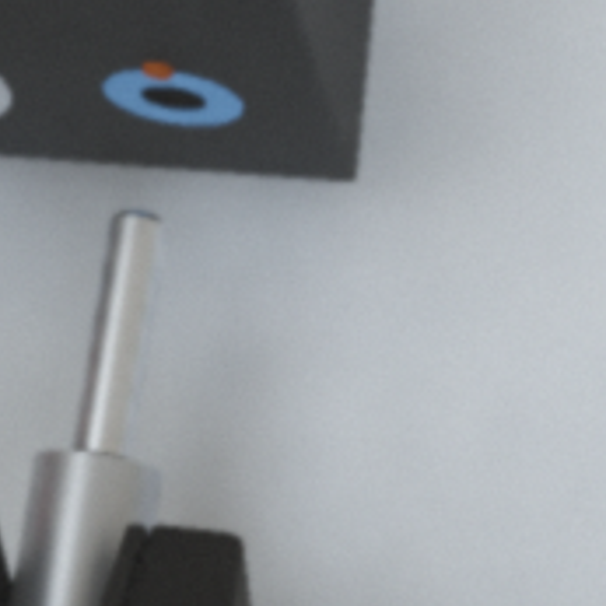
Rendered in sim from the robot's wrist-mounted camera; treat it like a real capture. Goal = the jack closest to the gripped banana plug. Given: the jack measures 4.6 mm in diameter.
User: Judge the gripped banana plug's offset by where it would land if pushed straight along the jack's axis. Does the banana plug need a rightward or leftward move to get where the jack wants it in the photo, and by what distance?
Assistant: Rightward, 1.3 mm

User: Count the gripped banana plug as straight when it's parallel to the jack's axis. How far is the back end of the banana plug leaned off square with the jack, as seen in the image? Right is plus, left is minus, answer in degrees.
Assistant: -2.2°

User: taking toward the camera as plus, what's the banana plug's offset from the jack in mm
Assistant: -3.2 mm
